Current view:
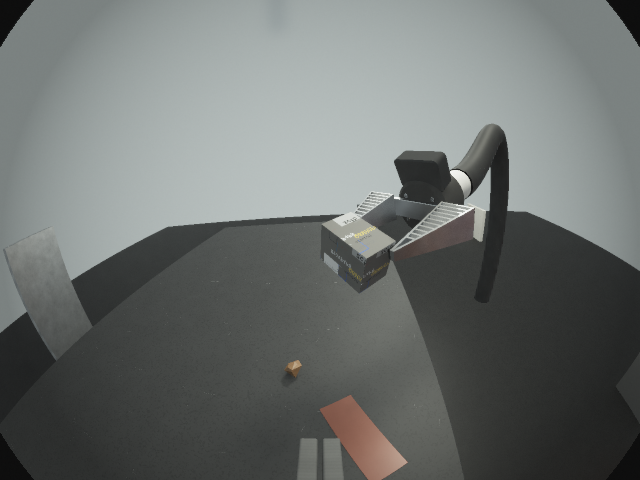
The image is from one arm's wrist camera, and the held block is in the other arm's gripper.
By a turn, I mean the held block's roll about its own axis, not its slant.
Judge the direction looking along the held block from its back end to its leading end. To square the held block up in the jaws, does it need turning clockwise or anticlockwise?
clockwise

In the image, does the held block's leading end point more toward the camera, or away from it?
toward
